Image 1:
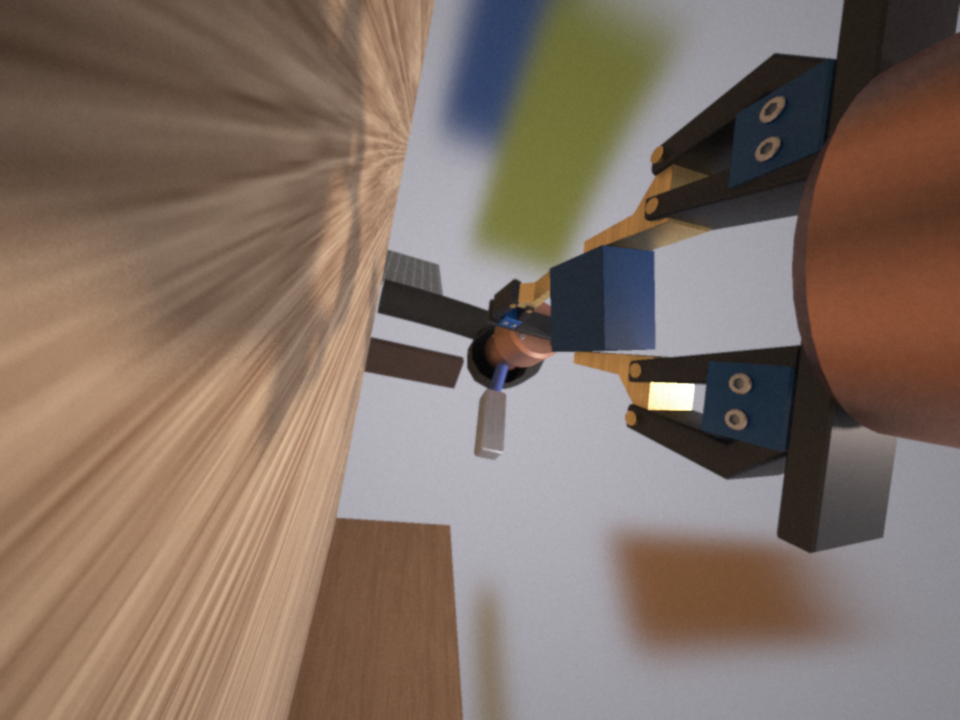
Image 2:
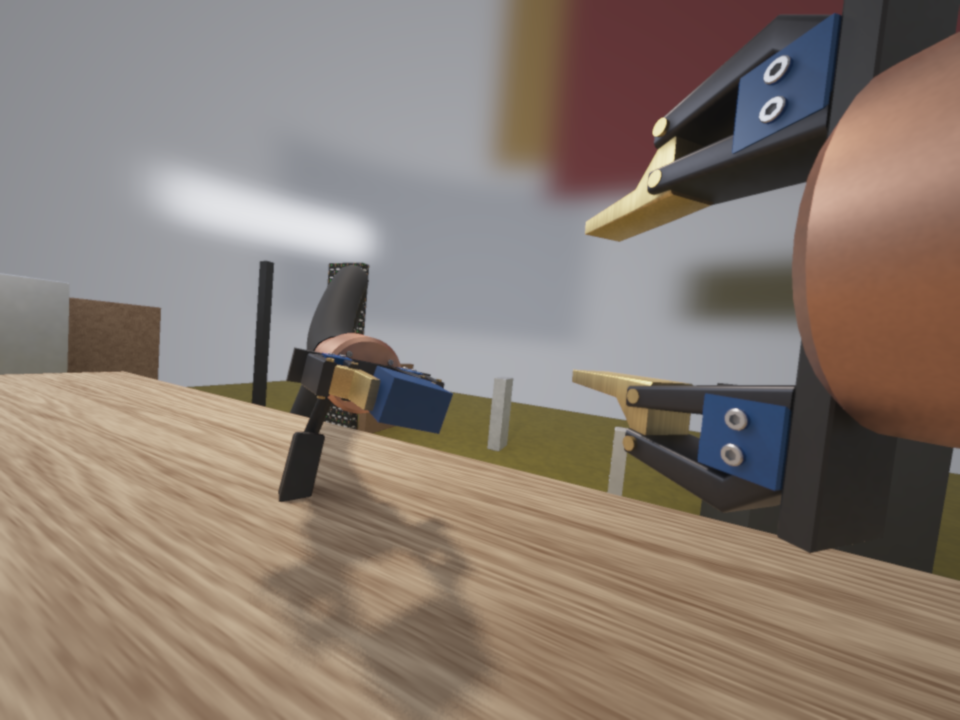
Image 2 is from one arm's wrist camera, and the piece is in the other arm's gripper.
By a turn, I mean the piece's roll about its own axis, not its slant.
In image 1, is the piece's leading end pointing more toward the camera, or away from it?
away
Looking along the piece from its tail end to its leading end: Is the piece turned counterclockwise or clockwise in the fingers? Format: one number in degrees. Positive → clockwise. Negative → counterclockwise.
-5
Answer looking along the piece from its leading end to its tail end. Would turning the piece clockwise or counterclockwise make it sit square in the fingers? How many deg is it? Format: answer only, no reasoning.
counterclockwise, 5 degrees
